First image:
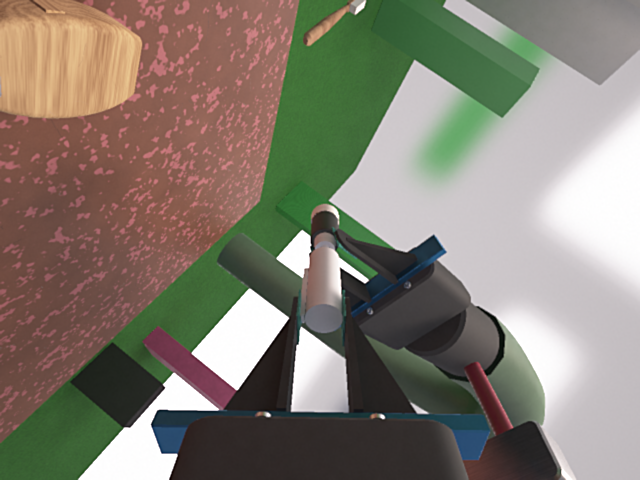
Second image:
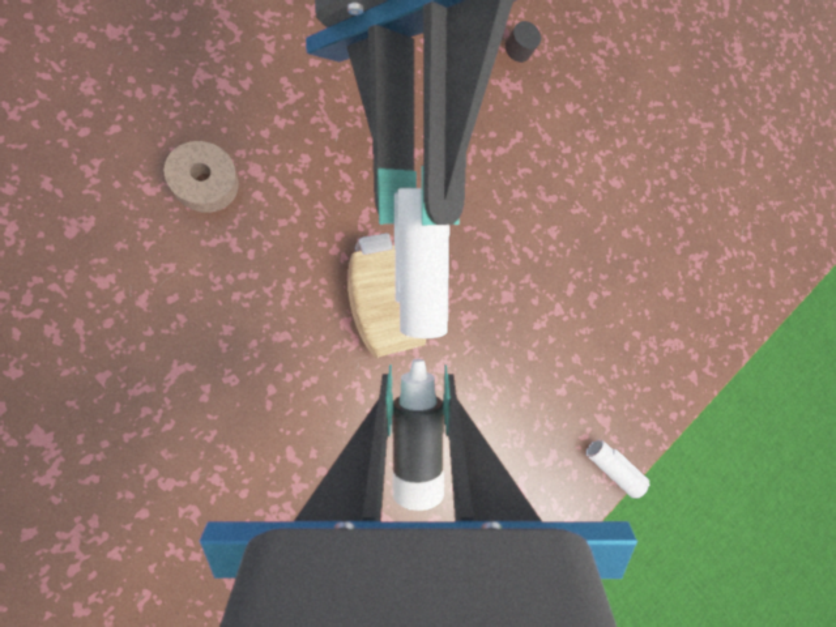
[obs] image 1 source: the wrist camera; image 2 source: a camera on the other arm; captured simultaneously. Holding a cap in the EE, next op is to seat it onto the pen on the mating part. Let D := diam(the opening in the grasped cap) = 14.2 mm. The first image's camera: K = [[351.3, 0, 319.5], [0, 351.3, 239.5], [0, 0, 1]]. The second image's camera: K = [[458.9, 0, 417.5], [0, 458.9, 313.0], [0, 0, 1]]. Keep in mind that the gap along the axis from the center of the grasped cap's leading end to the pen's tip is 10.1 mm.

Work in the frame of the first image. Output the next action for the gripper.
Move the cap 0.5 mm to the right and 3.3 mm away from the viewer. Then slide it straight on.
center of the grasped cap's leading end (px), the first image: [324, 259]
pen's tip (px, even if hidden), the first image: [324, 255]
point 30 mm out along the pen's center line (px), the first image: [324, 285]
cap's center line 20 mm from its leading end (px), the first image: [323, 280]
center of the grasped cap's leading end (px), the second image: [423, 331]
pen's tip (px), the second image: [417, 360]
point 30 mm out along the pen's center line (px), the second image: [417, 278]
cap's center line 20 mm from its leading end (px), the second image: [423, 276]
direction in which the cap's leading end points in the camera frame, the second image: [0.00, 0.97, 0.23]
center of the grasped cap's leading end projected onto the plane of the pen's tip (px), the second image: [423, 358]
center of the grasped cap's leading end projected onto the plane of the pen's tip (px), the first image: [324, 250]
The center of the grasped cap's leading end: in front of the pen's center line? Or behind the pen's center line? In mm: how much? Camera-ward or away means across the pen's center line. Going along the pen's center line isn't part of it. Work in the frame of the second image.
2.8 mm behind
